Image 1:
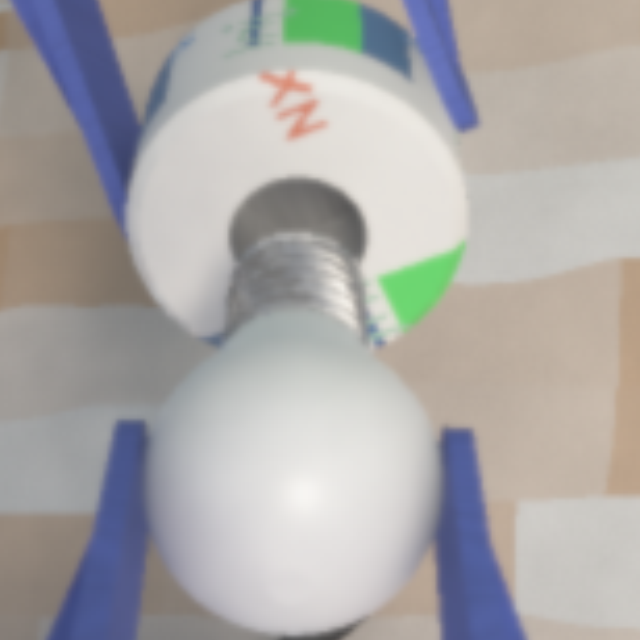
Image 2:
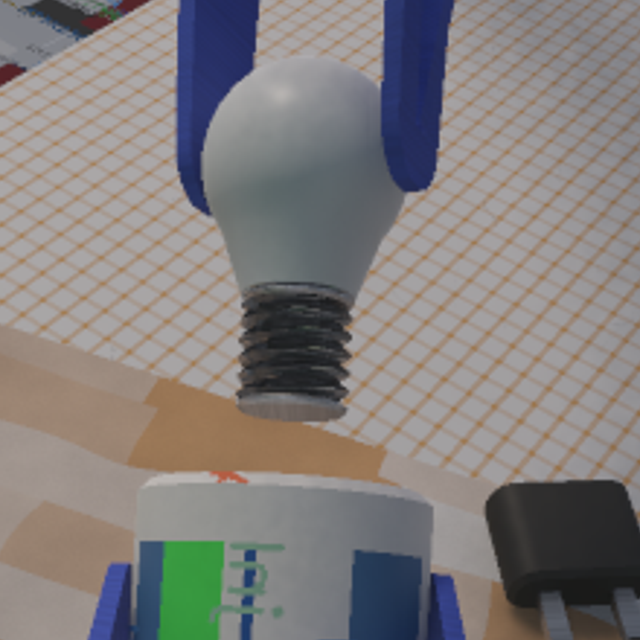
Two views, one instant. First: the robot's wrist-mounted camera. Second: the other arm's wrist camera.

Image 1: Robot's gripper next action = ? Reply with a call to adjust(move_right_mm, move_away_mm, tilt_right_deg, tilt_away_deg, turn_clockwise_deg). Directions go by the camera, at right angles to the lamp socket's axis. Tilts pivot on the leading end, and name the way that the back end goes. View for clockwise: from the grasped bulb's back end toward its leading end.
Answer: adjust(0.0, 0.0, 0, 0, 0)
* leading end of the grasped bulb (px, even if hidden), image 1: (297, 288)
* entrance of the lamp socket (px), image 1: (298, 238)
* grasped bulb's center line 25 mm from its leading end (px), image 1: (293, 416)
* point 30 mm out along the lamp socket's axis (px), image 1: (294, 380)
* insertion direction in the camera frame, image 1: [0.04, -0.62, 0.78]
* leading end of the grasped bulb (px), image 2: (291, 412)
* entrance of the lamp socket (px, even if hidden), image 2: (286, 490)
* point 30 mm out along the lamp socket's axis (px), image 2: (298, 288)
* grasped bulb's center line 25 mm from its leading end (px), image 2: (301, 244)
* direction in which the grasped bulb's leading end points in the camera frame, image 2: [-0.06, 1.00, -0.03]
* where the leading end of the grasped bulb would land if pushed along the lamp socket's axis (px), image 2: (286, 490)
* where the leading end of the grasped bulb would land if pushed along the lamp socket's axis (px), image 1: (298, 238)
